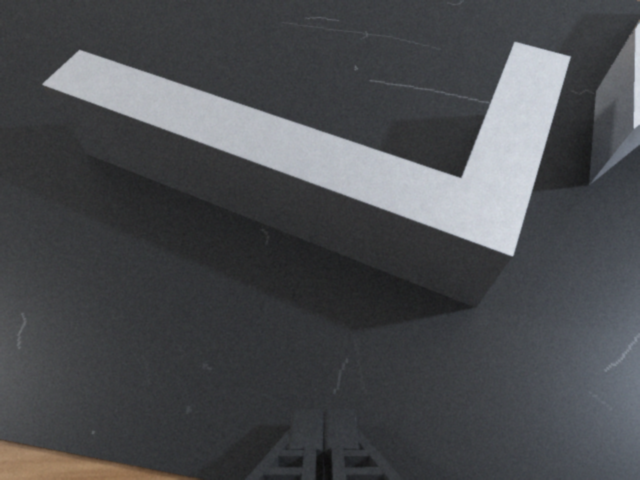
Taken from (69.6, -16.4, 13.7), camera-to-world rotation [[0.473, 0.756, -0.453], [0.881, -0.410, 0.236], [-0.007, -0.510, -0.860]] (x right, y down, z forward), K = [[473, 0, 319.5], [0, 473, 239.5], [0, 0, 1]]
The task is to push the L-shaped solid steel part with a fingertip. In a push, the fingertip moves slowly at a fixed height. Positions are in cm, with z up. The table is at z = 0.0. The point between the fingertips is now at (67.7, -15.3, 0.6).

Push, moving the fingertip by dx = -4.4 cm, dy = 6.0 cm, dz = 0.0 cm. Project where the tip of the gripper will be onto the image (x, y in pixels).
(418, 210)

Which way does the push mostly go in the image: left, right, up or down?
up

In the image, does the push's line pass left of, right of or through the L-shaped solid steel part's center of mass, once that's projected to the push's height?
Right of it

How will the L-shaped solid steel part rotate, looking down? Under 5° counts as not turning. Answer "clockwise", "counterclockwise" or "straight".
counterclockwise

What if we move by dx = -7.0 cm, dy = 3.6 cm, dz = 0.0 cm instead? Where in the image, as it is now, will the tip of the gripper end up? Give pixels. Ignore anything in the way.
(318, 182)

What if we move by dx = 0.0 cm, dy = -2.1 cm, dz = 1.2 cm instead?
(243, 460)
